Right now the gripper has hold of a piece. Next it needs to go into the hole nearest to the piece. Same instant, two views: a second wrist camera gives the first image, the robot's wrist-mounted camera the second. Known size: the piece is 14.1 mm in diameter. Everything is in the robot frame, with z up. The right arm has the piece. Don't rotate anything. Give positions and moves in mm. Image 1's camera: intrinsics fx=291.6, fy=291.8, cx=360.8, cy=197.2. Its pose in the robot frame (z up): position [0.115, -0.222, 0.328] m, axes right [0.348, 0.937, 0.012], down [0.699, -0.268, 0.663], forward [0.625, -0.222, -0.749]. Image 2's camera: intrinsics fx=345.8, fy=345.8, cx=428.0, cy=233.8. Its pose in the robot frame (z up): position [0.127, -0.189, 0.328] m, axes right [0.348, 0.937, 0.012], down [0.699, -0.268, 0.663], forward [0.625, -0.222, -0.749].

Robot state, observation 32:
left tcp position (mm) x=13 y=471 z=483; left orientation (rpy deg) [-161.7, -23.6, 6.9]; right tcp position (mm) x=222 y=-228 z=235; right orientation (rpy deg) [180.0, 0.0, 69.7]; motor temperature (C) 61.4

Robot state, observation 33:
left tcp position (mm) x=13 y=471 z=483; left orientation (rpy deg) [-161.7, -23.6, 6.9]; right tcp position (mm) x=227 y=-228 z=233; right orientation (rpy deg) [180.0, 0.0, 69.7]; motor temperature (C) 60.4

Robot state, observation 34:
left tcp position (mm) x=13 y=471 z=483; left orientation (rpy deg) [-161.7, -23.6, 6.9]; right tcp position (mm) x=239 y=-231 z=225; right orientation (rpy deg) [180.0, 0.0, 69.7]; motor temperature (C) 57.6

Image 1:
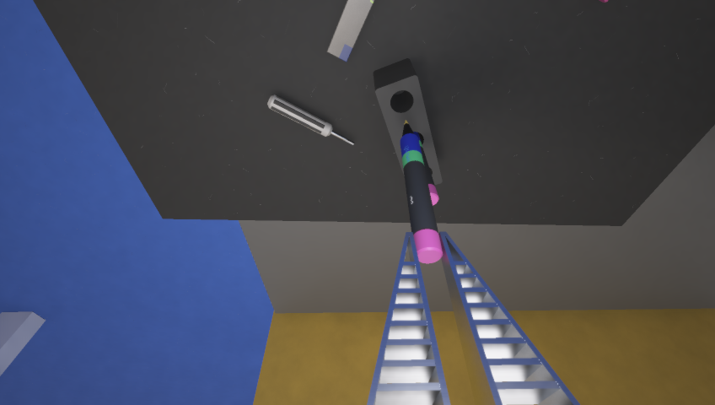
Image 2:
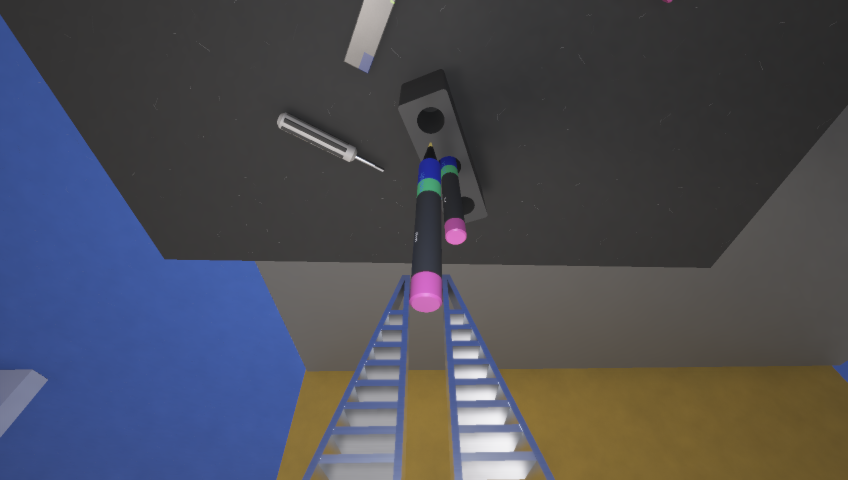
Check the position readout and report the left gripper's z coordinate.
483
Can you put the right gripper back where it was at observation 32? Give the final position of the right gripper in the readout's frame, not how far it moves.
x=222 y=-228 z=235
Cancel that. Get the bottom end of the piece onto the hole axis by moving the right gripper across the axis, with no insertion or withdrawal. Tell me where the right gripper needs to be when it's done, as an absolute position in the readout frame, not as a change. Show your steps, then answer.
Now at x=239 y=-231 z=225
Move by x=-1 y=1 z=0
x: 239 - 1 = 238
y: -231 + 1 = -230
z: 225 + 0 = 225
So: x=238 y=-230 z=225
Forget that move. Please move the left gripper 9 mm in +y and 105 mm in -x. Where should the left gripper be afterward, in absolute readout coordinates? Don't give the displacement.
x=-92 y=480 z=483
